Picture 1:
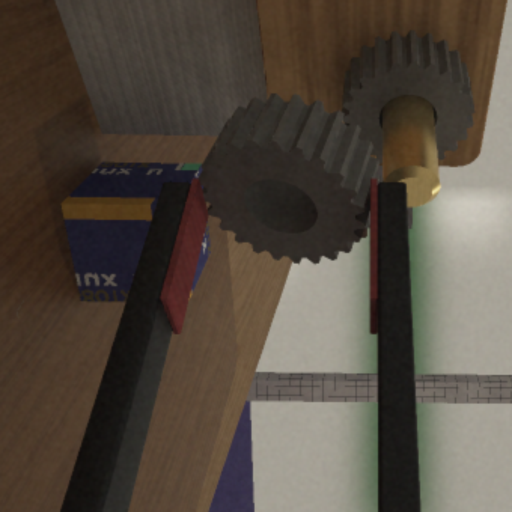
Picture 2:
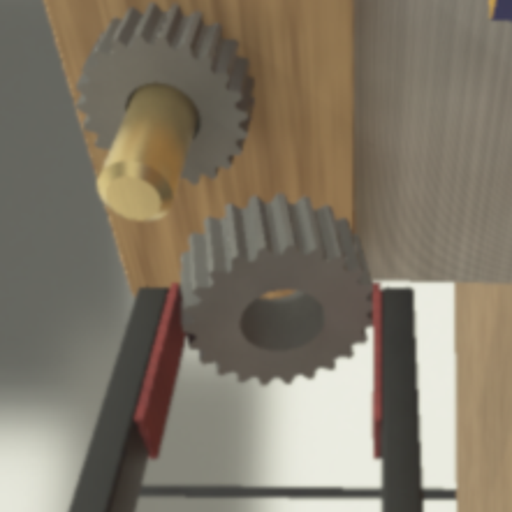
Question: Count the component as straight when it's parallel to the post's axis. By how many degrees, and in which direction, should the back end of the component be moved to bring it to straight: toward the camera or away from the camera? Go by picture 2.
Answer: 4.3°, away from the camera
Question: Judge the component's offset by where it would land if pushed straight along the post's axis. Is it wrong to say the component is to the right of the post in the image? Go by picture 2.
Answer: No
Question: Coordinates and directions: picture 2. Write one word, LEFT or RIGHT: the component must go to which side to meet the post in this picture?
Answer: LEFT
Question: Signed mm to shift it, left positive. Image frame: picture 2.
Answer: 26.6 mm
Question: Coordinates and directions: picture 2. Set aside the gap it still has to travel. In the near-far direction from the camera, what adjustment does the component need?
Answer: Move it nearer the camera.
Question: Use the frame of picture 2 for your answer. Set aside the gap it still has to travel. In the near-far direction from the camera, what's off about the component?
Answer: It's too far from the camera.
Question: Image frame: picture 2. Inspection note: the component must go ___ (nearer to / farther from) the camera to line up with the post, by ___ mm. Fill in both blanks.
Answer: Nearer to, 4.3 mm
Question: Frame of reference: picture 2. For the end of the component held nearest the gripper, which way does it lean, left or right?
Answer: right
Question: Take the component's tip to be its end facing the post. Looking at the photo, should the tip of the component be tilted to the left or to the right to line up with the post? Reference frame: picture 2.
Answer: To the right.
